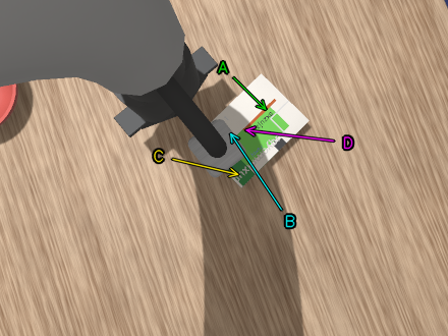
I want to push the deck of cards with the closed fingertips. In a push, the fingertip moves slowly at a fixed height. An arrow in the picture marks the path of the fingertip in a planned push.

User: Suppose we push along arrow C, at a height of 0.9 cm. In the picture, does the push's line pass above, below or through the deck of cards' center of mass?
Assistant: Below it

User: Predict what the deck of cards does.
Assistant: It slides, and turns counterclockwise by about 20° (seen from above).
